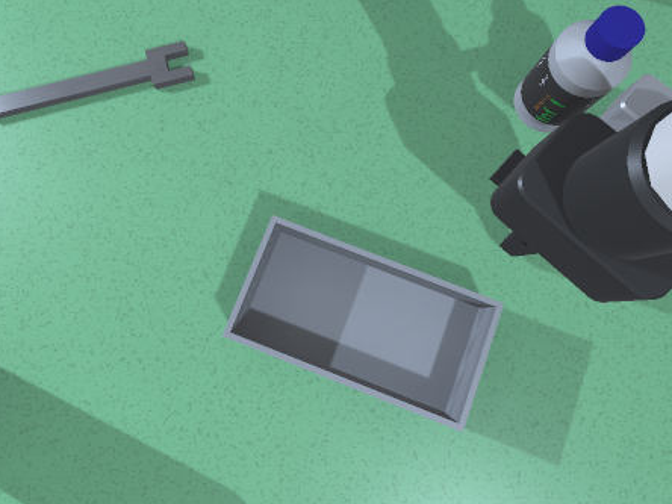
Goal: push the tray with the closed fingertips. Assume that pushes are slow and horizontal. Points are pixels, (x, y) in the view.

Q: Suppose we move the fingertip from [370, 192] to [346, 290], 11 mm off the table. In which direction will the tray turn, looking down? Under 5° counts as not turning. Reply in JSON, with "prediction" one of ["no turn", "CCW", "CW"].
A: {"prediction": "CCW"}

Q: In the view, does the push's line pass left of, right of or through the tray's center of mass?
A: Left of it

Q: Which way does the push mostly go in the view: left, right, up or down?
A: down
